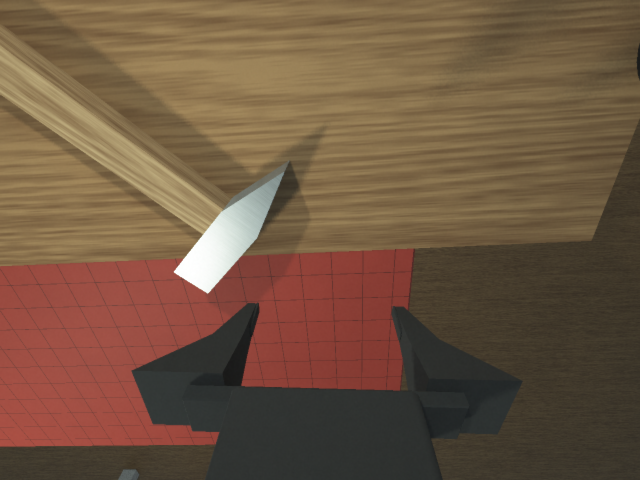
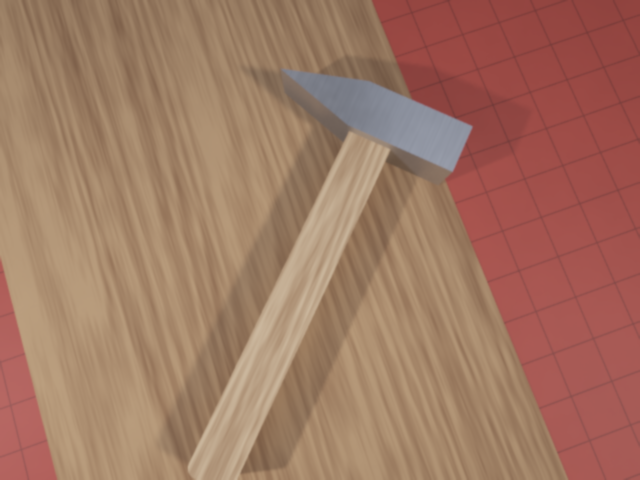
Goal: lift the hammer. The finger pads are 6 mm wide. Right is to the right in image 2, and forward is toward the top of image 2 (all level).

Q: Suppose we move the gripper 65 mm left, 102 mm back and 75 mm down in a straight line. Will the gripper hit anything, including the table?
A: No.
